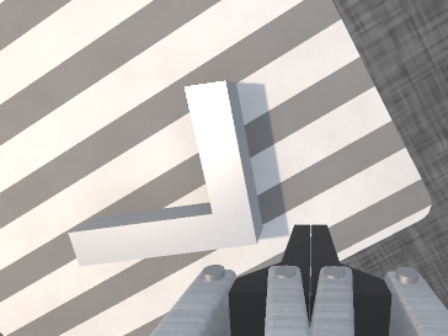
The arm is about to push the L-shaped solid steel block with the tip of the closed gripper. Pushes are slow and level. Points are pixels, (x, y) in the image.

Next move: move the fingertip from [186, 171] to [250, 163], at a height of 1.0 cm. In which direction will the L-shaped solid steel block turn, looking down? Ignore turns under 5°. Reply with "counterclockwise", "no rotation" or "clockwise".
clockwise

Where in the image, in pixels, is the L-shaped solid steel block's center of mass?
[191, 198]
